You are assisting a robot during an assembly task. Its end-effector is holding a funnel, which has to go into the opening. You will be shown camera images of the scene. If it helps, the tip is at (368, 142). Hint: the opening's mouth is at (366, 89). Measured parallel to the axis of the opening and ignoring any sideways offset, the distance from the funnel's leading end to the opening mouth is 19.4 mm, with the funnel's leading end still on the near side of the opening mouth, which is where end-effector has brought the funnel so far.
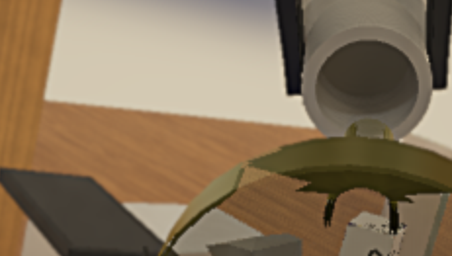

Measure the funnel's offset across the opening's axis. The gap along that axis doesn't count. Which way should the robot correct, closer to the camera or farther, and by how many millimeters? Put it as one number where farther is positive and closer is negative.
-4.9 mm
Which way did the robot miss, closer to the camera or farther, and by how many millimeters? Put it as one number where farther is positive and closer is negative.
+4.9 mm
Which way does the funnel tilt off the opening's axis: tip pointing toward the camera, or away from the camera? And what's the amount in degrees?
away, 1.9°
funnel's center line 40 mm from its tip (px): (360, 224)
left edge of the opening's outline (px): (315, 93)
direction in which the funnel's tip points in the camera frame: [0.17, -0.45, 0.88]
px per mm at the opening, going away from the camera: 4.1
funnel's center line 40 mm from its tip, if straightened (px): (373, 230)
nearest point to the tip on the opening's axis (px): (368, 121)
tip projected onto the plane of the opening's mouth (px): (366, 109)
